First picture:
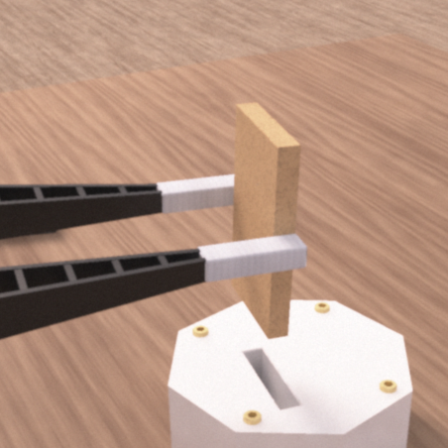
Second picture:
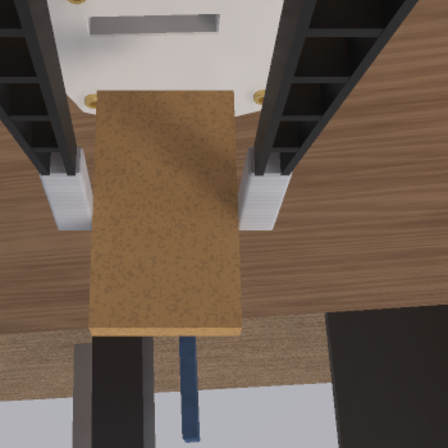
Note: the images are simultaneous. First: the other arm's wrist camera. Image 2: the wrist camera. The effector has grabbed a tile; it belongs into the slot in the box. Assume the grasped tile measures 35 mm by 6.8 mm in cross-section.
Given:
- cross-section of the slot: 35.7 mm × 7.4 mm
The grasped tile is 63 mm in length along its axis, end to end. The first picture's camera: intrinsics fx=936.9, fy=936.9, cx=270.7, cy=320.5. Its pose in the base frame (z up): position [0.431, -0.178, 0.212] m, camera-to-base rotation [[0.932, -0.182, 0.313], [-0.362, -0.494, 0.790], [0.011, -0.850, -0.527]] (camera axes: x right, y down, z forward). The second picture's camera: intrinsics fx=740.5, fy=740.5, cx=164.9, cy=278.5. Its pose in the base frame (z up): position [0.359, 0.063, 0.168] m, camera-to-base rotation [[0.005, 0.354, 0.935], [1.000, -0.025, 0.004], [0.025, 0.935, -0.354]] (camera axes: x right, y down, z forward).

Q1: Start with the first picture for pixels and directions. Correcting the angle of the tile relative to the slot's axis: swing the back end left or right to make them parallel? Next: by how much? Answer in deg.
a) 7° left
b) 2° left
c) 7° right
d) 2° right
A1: b
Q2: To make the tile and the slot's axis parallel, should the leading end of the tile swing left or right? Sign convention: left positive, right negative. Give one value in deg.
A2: -2
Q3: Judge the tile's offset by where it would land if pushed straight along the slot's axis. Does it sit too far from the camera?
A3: Yes.
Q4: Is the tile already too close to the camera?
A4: No
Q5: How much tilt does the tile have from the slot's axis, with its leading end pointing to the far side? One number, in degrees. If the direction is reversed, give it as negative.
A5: 1
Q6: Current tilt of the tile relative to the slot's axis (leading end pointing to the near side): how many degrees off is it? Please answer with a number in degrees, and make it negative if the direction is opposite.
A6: -1
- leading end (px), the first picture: (258, 309)
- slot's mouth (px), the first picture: (270, 377)
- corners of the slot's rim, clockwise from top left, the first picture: (242, 351), (262, 347), (301, 404), (280, 409)
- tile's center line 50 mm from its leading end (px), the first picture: (265, 166)
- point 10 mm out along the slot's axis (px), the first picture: (271, 352)
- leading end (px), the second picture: (165, 97)
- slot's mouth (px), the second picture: (153, 25)
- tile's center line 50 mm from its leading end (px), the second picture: (165, 278)
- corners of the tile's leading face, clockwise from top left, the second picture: (96, 89), (233, 89), (231, 104), (99, 104)
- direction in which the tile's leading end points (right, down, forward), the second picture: [0.00, -0.94, 0.33]
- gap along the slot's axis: 25.7 mm
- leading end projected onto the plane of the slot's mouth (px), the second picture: (162, 17)
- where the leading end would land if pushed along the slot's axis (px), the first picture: (258, 374)
